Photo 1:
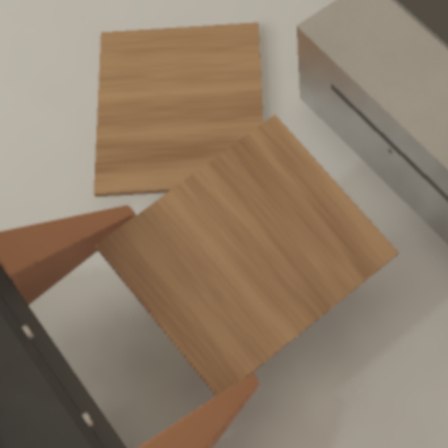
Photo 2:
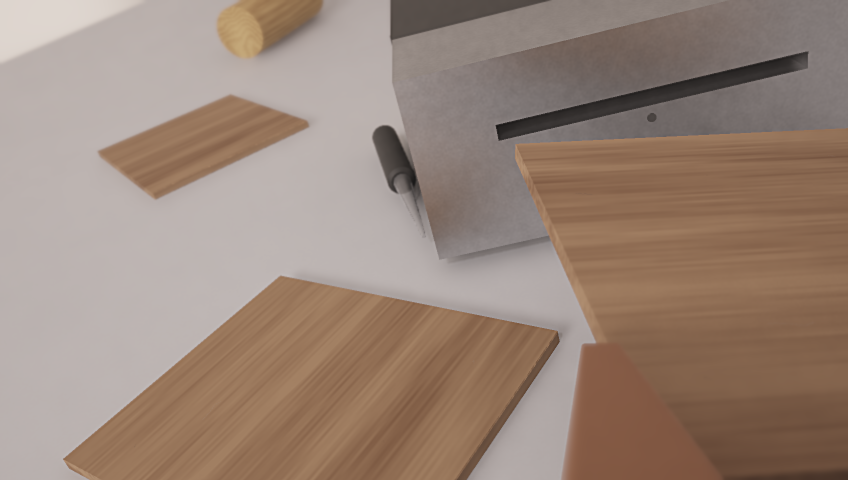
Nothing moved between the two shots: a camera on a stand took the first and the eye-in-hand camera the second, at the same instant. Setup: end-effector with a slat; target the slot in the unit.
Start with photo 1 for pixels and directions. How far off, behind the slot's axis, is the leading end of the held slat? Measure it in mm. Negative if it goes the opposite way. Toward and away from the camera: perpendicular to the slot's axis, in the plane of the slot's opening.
-0.1

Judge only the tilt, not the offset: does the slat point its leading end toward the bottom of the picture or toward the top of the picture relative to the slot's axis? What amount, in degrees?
up, 2 degrees

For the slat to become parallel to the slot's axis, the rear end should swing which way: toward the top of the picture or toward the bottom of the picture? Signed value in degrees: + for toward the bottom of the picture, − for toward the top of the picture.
-2

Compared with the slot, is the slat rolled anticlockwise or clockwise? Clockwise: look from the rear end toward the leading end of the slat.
clockwise

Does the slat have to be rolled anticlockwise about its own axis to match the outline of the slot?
yes
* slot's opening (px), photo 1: [390, 143]
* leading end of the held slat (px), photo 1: [335, 183]
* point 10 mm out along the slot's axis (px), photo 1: [369, 158]
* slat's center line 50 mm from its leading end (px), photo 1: [225, 268]
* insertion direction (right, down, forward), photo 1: [0.78, -0.54, 0.30]
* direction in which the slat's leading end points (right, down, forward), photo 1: [0.76, -0.57, 0.31]
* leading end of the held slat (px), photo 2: [691, 142]
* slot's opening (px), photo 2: [649, 97]
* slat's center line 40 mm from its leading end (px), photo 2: [801, 251]
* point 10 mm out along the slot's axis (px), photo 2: [664, 113]
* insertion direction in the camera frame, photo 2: [-0.03, -0.49, 0.87]
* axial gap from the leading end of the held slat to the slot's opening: 25.9 mm
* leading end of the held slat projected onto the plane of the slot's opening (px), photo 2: [650, 96]
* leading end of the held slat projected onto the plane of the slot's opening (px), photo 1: [391, 143]

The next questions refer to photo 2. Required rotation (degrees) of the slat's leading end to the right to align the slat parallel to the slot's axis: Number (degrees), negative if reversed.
2

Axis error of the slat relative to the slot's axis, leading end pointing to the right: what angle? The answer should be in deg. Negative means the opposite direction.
-2
